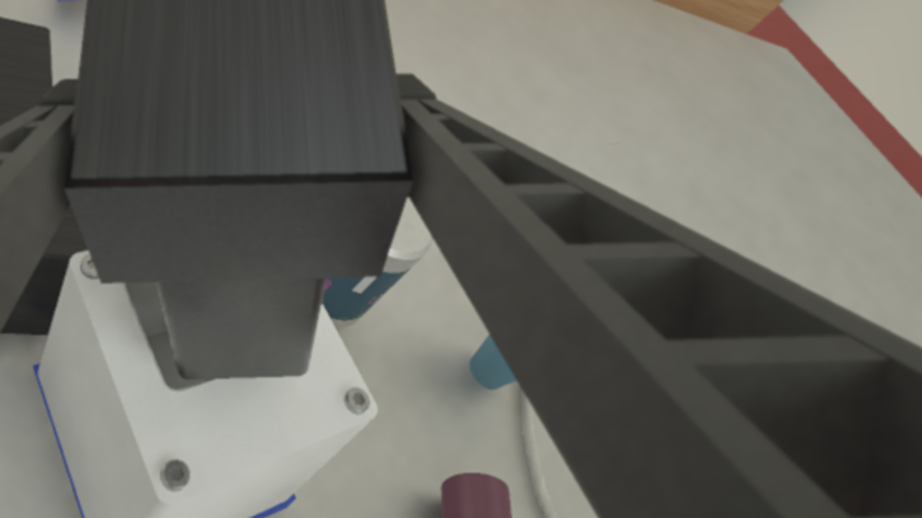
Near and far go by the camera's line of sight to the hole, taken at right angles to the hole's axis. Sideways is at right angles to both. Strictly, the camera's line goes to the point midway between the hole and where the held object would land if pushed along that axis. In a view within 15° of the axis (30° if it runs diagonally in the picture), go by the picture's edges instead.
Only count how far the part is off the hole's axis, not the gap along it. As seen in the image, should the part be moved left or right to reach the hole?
Left
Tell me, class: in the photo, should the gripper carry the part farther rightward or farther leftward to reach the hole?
It should carry it farther leftward.
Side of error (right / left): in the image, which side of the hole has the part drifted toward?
Right
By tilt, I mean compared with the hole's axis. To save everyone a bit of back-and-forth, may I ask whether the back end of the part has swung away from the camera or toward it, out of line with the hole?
Toward
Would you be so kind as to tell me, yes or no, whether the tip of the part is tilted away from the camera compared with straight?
Yes
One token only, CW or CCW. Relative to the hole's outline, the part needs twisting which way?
CCW
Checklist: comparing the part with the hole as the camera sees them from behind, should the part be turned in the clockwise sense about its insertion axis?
No
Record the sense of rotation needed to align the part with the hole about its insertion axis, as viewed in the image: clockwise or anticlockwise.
anticlockwise
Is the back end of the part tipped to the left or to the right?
left
